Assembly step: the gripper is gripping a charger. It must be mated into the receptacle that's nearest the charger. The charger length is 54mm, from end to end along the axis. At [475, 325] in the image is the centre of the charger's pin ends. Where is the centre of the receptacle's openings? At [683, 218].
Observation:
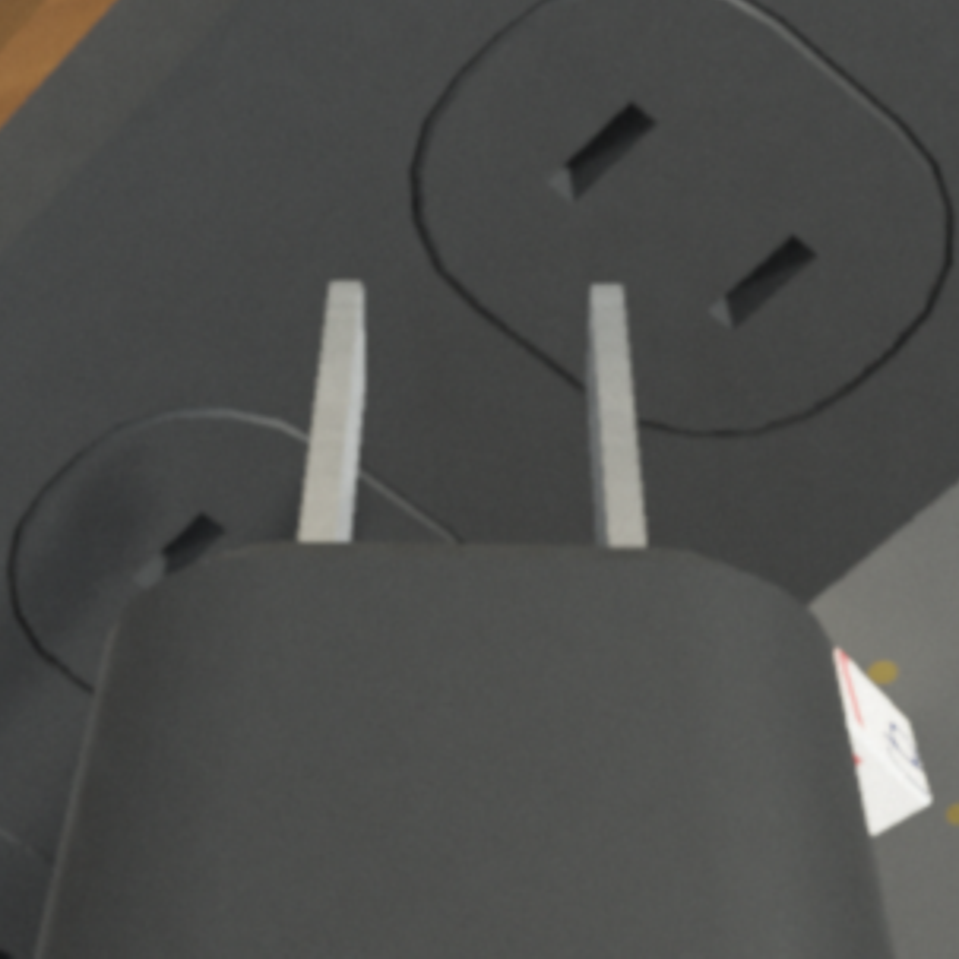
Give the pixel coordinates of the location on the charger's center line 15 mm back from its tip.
[471, 588]
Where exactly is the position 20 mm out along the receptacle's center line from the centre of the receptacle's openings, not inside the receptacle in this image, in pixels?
[738, 463]
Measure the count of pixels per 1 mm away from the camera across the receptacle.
15.3
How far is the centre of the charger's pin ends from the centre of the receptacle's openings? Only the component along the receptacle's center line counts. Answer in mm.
11.4 mm
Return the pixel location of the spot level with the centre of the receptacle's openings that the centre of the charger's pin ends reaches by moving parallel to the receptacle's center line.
[474, 201]
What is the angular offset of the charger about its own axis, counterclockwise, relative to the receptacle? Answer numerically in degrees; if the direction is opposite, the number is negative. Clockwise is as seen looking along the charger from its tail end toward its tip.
42
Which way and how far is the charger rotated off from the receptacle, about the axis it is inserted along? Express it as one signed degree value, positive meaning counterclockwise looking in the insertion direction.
+42°
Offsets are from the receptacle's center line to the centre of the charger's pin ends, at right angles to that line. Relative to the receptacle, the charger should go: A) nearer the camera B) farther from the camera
B
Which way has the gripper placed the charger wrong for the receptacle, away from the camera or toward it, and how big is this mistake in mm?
Toward the camera, 2.6 mm.
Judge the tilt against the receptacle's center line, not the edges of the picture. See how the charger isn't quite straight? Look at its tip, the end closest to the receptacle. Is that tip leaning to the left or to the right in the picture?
Right
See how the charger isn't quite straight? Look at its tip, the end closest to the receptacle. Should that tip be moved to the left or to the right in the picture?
Left
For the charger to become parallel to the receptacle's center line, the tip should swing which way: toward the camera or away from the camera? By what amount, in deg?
9 degrees away
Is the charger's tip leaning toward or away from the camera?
It's leaning toward the camera.
